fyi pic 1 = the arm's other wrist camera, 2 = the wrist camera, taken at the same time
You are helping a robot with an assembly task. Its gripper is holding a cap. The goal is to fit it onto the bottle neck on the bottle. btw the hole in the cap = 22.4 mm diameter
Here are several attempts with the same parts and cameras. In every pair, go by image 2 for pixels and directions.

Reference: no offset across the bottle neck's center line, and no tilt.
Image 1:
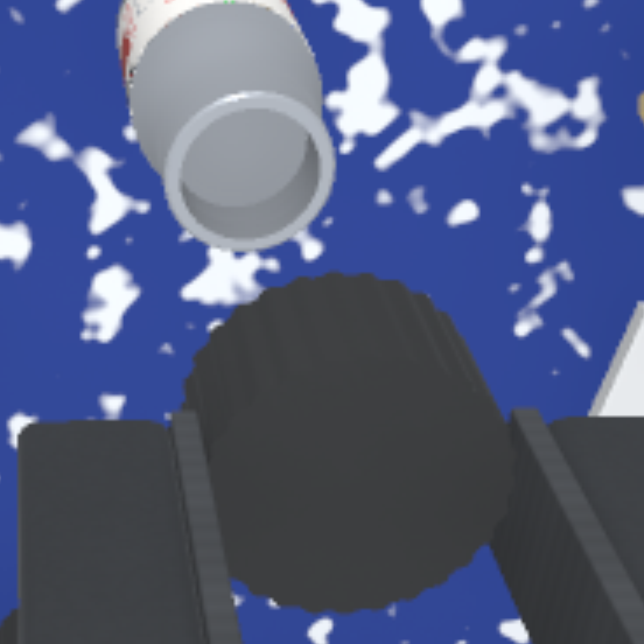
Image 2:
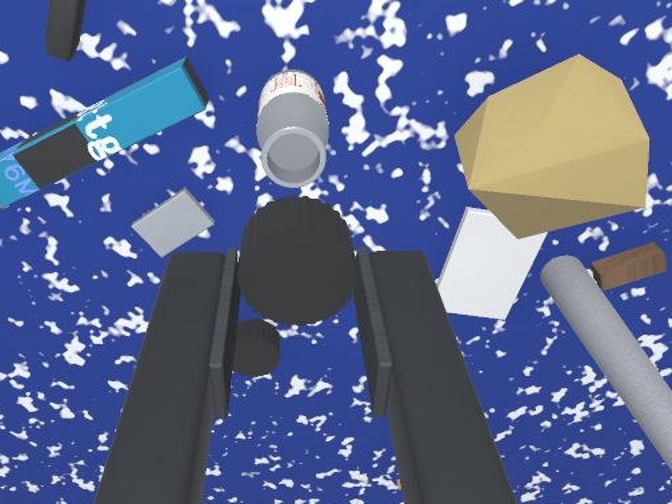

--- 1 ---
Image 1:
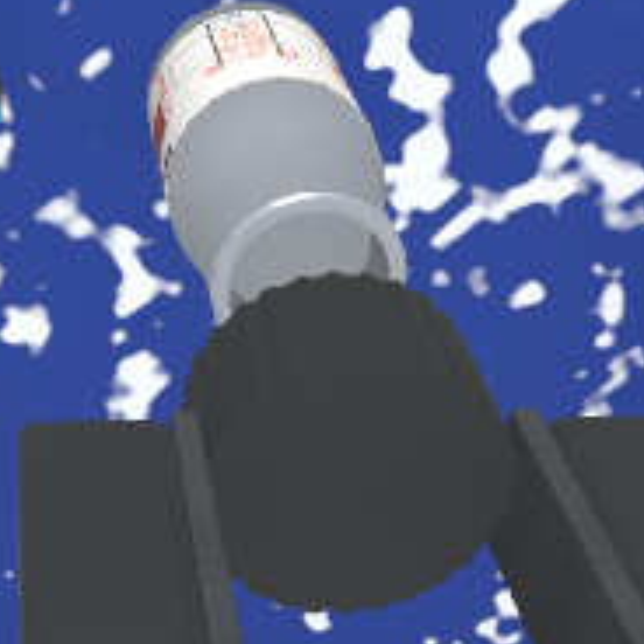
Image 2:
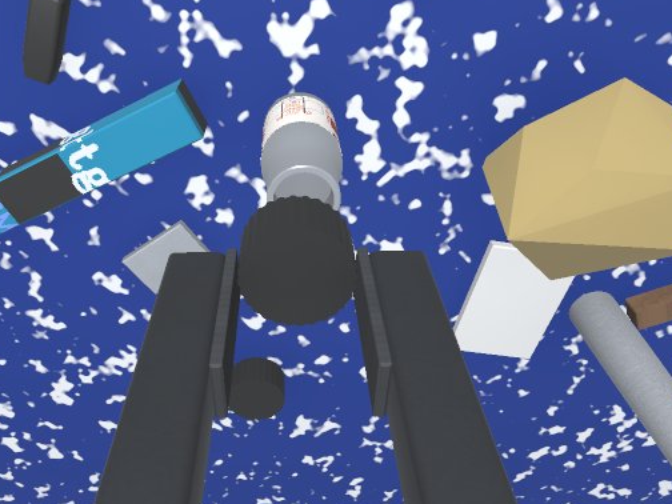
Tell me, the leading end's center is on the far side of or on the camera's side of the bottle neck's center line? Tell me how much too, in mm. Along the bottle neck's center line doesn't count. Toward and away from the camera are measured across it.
0 mm
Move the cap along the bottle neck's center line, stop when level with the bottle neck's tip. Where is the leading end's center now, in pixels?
x=294, y=200
